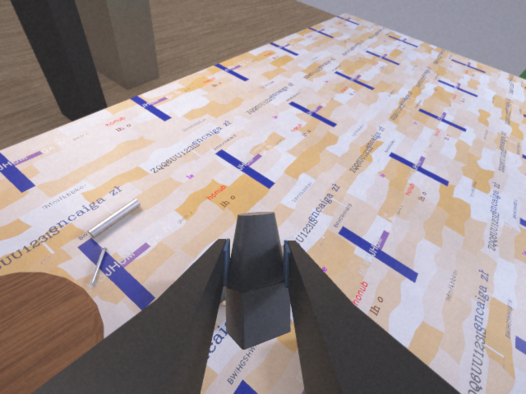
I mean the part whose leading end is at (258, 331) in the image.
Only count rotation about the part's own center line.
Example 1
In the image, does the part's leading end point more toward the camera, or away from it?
away
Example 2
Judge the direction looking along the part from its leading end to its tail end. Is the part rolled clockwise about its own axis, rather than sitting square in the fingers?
yes
